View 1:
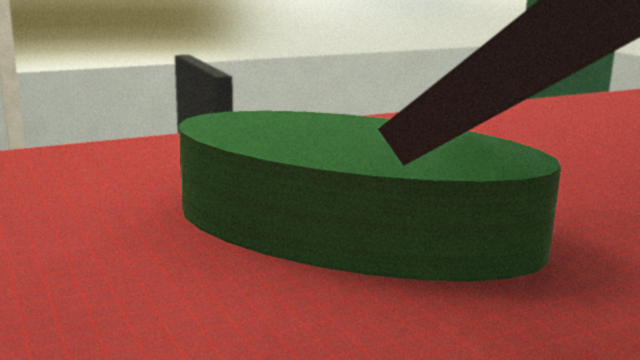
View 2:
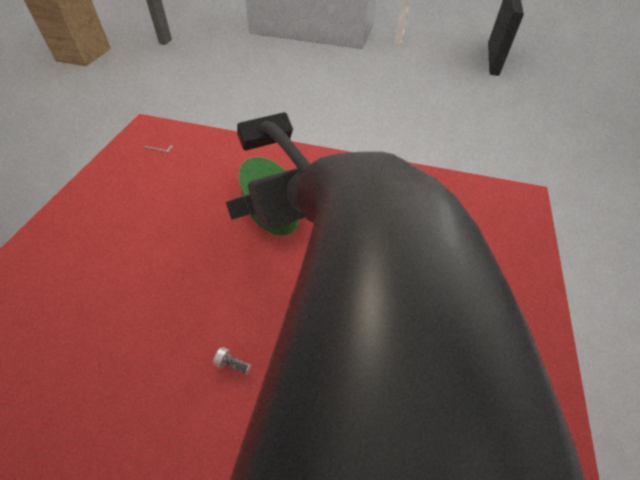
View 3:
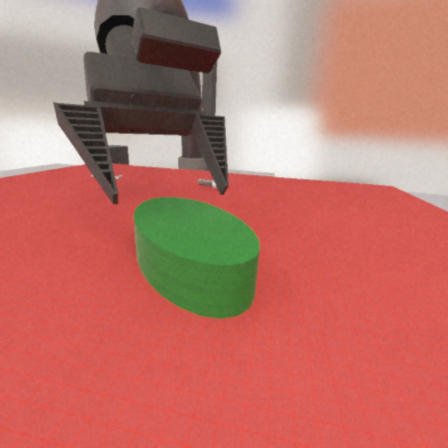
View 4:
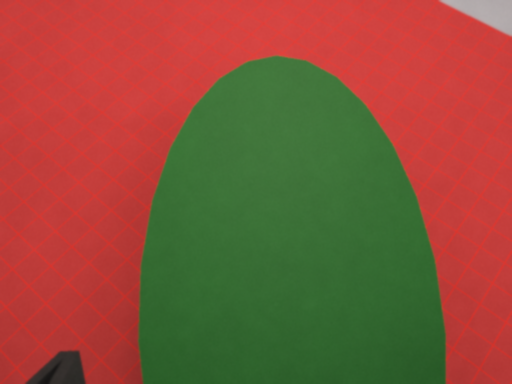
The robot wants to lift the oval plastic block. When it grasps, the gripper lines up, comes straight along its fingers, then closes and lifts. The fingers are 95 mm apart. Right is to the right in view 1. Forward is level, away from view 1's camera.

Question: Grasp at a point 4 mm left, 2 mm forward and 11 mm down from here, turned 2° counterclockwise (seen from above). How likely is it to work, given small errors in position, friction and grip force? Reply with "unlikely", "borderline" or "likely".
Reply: borderline
